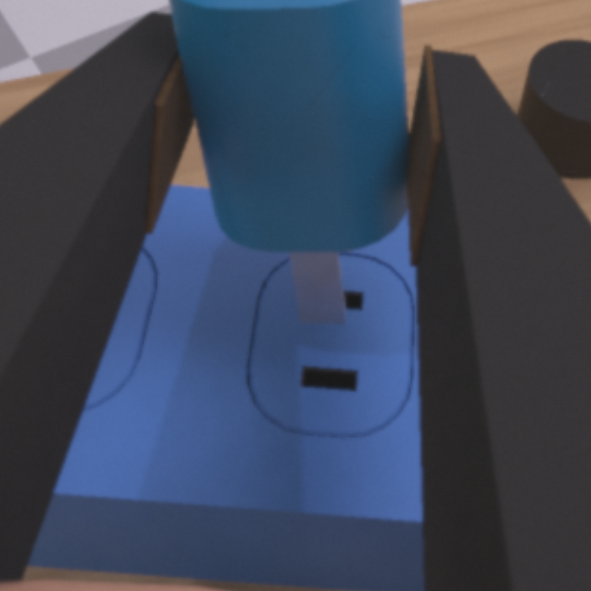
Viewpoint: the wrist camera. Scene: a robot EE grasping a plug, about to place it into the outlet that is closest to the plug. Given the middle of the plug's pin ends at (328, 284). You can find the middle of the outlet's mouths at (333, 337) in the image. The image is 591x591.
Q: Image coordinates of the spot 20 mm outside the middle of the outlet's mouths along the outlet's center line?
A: (340, 256)

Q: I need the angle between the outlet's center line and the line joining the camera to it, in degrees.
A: 30

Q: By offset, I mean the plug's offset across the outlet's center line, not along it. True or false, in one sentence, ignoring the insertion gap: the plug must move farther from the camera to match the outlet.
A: False, it must not move farther from the camera.

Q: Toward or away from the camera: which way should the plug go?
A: Toward the camera

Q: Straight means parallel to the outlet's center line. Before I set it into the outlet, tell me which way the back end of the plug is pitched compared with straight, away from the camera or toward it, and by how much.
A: Away from the camera by 6°

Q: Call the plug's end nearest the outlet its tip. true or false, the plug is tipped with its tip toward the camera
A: true

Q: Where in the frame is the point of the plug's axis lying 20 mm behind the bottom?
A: (315, 185)

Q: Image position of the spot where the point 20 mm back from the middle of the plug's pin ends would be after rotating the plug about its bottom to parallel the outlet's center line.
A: (334, 198)

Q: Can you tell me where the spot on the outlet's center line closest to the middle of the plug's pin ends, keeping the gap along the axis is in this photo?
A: (335, 313)

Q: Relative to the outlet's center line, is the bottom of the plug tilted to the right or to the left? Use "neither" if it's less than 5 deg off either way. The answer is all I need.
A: Right

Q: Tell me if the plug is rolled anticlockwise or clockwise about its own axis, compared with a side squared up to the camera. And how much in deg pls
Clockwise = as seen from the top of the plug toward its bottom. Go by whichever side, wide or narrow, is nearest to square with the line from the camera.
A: 12 deg clockwise

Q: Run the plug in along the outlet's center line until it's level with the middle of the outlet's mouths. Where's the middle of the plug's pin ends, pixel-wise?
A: (326, 308)

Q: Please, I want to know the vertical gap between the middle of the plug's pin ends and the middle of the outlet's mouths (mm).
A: 6.3
